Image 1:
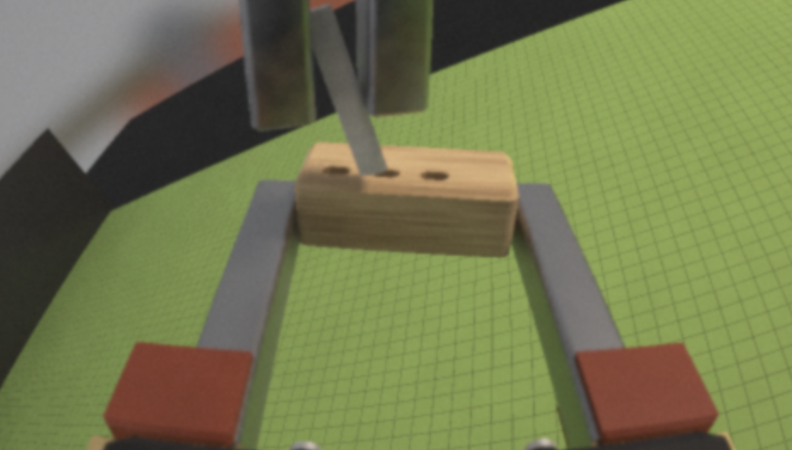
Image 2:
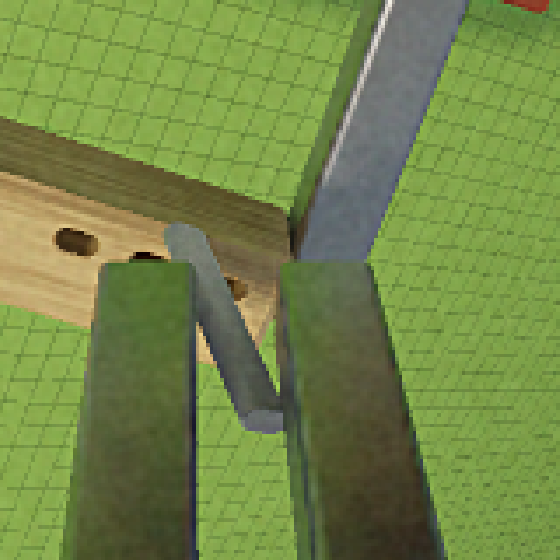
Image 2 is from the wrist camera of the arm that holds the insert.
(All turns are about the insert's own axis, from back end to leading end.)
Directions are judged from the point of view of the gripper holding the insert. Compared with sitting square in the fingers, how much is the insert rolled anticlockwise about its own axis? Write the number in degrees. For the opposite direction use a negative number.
-29.9

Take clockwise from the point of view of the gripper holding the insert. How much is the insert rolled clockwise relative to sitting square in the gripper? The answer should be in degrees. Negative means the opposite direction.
29.9
